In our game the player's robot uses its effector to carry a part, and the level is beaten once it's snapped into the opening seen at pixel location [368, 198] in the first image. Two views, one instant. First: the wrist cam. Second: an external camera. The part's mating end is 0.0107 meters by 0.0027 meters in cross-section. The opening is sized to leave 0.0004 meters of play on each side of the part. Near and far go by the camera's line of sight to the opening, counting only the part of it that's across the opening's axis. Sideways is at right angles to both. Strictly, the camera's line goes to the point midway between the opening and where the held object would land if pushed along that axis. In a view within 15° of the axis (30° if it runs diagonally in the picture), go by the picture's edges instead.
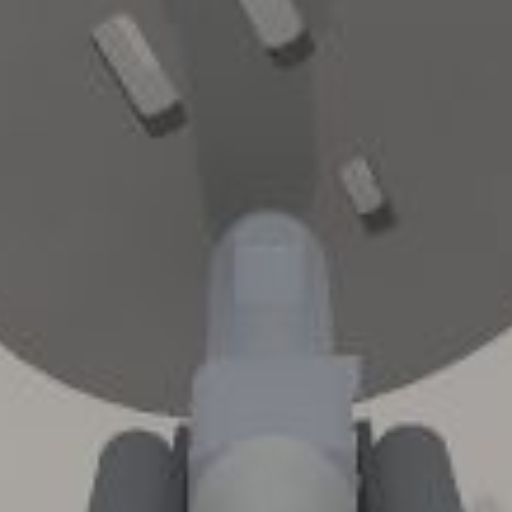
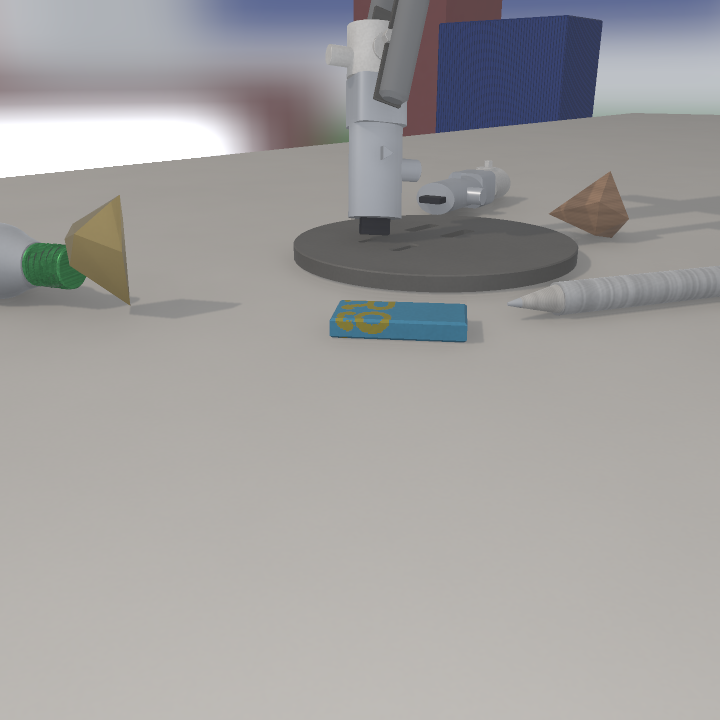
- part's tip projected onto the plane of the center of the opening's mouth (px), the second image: (374, 240)
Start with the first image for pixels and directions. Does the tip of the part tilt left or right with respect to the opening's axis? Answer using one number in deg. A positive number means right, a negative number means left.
10
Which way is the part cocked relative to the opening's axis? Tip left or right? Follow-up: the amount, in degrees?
right, 10 degrees
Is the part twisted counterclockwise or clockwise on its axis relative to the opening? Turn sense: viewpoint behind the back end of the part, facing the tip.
clockwise
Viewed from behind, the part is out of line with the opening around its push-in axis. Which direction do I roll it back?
Counterclockwise
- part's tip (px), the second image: (374, 234)
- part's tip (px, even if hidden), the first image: (268, 257)
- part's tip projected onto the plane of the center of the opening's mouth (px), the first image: (264, 247)
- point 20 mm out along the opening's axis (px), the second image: (405, 184)
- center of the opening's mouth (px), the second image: (404, 247)
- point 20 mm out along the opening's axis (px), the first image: (421, 297)
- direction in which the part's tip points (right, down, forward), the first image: [-0.02, -0.54, 0.84]
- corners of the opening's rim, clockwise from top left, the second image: (388, 249), (411, 243), (419, 245), (396, 251)
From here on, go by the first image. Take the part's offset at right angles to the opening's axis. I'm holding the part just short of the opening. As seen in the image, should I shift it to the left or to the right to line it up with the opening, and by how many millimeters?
To the right, 14 mm
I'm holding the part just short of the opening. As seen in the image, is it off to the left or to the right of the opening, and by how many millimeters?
To the left, 14 mm
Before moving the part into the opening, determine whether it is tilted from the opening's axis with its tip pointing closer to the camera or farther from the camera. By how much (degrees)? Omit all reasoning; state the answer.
farther, 12 degrees
